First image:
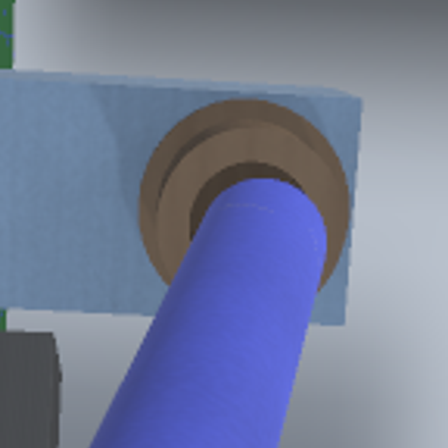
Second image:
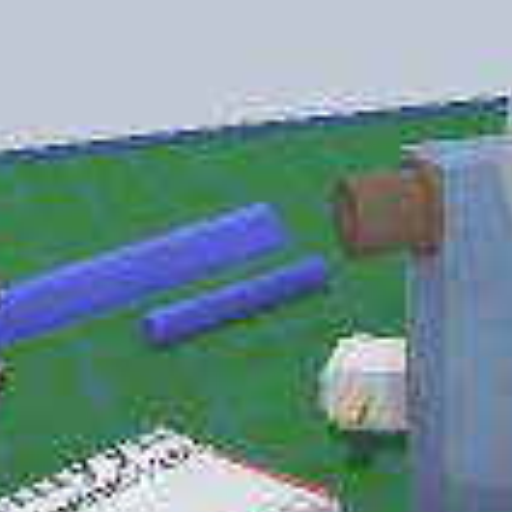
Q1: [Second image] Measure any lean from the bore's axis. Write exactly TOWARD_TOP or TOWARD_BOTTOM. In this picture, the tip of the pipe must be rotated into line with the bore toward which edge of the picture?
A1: TOWARD_BOTTOM

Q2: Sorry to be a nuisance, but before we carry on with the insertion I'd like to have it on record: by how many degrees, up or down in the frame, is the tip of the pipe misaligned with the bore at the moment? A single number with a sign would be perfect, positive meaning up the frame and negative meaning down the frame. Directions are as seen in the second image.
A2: +10°

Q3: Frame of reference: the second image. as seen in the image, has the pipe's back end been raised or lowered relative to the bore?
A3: it's been lowered.

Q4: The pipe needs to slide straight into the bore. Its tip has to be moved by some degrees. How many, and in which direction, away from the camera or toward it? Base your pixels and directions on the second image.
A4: 6 degrees, toward the camera.

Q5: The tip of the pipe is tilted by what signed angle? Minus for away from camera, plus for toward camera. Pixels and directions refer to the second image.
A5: -6°

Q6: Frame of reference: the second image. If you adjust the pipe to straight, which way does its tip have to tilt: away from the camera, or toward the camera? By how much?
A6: Toward the camera, 6 degrees
